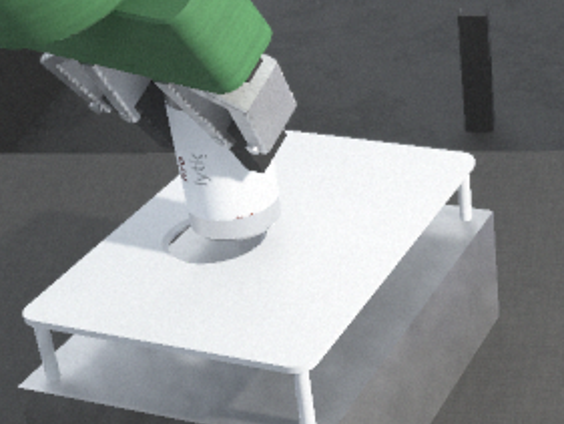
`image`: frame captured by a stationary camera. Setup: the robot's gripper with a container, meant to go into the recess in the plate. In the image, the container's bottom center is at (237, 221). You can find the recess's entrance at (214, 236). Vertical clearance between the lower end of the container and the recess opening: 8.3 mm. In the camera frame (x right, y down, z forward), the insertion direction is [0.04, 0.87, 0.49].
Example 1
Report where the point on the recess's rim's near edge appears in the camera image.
(218, 259)
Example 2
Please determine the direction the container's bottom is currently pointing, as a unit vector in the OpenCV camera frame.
[0.07, 0.88, 0.47]
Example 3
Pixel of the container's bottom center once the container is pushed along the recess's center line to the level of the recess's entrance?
(240, 240)
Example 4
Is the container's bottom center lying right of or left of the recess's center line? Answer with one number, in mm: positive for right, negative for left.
9.1
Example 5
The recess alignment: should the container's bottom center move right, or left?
left
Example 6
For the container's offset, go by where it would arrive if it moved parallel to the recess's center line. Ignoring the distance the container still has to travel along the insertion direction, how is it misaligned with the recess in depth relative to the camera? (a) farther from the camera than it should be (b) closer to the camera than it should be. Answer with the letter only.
b
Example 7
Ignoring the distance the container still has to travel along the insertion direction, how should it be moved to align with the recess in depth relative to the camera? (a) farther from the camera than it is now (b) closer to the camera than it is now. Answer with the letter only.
a
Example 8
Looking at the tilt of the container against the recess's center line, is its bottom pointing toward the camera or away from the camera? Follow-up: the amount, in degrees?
toward, 1°
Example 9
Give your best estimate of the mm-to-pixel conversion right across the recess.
2.7
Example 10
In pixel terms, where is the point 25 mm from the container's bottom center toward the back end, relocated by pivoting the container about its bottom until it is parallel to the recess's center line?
(227, 161)
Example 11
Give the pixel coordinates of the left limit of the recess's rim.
(167, 244)
